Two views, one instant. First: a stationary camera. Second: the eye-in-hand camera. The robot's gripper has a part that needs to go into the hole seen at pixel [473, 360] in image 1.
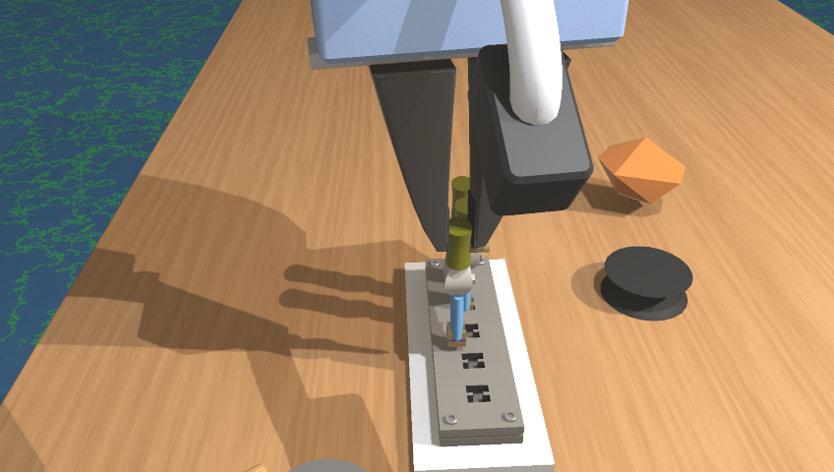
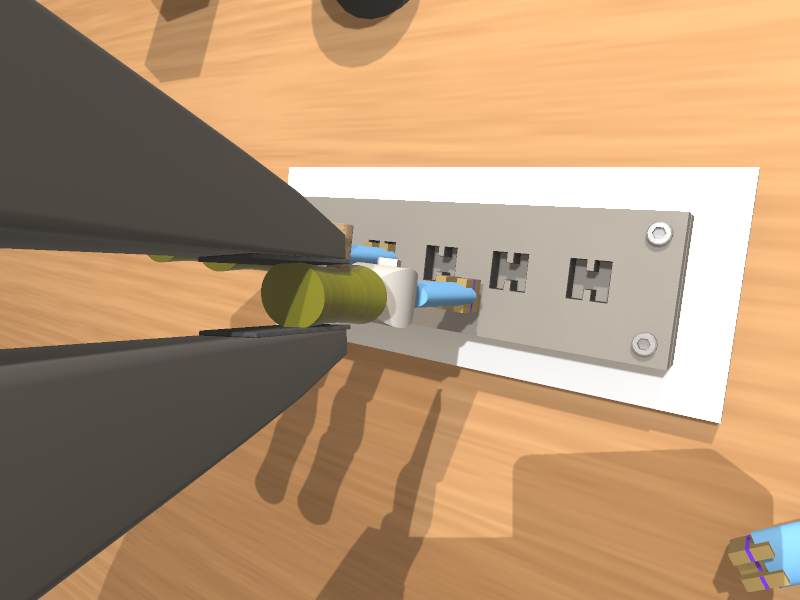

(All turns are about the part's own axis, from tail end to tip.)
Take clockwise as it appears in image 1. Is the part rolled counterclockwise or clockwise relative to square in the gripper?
Clockwise
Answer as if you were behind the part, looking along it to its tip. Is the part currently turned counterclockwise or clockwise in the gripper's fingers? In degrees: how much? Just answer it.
Clockwise, 9°
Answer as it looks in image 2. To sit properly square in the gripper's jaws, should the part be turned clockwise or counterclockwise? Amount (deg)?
Counterclockwise, 9°
